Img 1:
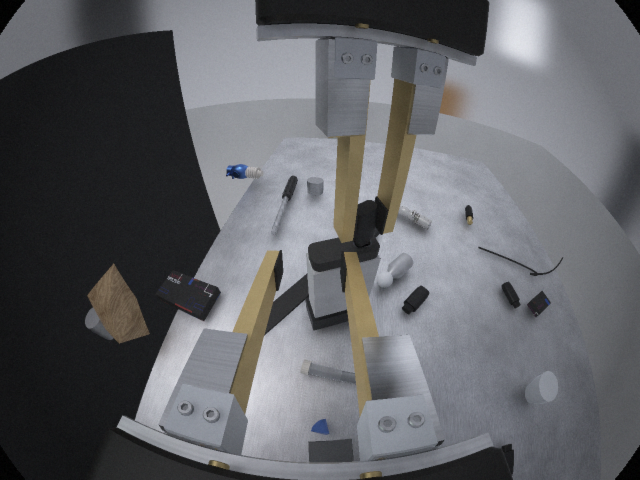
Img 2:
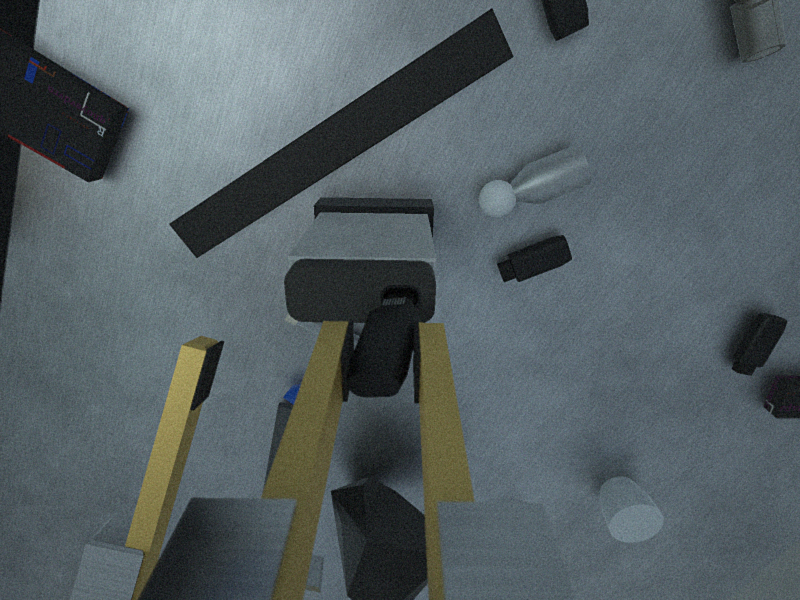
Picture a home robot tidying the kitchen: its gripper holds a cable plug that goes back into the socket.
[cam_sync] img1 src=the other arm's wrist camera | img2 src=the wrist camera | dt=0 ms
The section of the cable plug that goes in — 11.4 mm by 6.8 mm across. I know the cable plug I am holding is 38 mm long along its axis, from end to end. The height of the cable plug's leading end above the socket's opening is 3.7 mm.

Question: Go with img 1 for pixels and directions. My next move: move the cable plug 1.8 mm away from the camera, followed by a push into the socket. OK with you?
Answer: Not yet. Tilt the cable plug's rear end 2 deg right and 14 deg away from the camera, pivoting on its tip. Turn it 12 deg clockwise, as seen from its rear end. Then make that move, and slide it straight in.
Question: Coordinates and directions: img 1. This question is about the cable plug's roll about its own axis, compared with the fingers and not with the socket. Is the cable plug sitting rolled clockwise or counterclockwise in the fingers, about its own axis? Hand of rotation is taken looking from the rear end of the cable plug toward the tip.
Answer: Counterclockwise
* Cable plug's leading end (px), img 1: (362, 241)
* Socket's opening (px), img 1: (362, 243)
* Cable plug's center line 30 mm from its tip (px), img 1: (364, 215)
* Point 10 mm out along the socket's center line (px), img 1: (364, 233)
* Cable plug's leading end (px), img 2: (397, 306)
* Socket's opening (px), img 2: (400, 298)
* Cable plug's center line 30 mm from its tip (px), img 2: (379, 366)
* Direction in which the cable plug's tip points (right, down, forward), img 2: [0.17, -0.56, 0.81]
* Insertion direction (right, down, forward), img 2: [0.01, -0.40, 0.91]
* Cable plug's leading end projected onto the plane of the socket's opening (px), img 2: (397, 301)
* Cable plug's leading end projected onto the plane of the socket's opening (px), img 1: (361, 244)
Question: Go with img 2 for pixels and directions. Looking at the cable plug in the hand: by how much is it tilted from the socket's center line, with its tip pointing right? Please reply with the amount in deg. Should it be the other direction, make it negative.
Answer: 9
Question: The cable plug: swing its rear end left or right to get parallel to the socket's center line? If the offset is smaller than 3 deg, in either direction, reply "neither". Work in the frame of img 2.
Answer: Right
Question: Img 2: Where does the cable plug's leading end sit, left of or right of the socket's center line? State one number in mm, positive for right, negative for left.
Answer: -1.1
